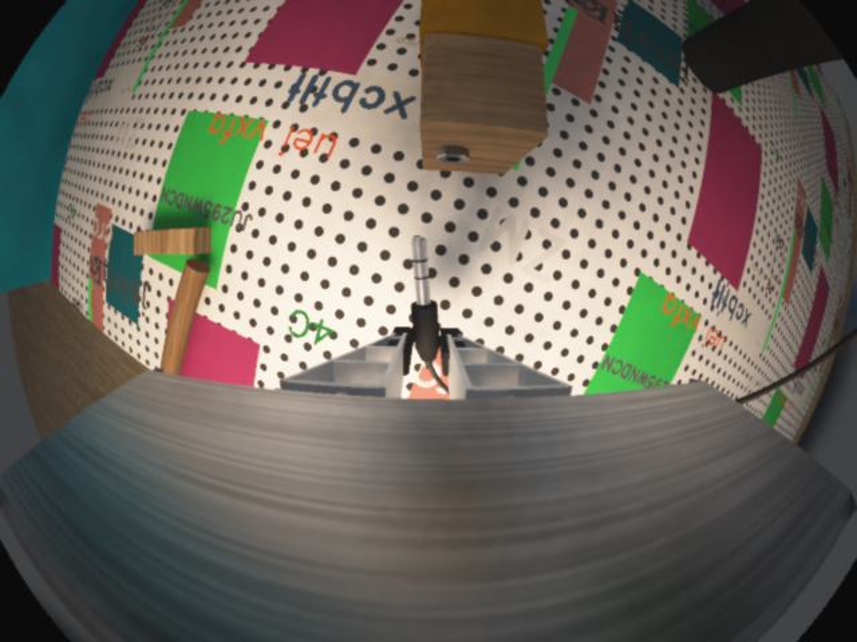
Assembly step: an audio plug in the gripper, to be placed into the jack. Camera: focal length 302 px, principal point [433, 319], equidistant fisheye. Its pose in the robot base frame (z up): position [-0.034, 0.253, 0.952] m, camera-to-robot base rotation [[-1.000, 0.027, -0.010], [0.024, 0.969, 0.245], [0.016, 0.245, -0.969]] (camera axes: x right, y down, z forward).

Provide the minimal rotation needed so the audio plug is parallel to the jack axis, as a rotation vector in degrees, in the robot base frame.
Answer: [11, -1, -5]
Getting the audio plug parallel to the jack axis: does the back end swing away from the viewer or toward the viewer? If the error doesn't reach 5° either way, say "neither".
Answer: Toward
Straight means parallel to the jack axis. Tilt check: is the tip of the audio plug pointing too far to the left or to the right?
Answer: left
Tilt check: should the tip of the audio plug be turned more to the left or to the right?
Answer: right
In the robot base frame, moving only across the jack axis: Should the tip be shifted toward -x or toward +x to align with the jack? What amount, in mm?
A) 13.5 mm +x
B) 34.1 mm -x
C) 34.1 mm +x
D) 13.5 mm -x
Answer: D
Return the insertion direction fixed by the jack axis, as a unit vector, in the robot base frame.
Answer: [-0.05, -1.00, 0.00]
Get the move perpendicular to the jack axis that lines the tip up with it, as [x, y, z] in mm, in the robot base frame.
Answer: [-13.5, 0.7, -1.7]
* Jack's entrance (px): [452, 159]
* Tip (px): [418, 237]
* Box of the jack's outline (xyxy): [444, 156, 460, 161]
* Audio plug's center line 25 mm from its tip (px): [422, 293]
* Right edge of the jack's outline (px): [460, 159]
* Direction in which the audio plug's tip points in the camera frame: [-0.06, -0.90, -0.43]
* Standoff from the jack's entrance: 34.7 mm
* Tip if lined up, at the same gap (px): [450, 238]
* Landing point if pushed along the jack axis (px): [420, 157]
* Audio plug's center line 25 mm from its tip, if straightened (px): [417, 296]
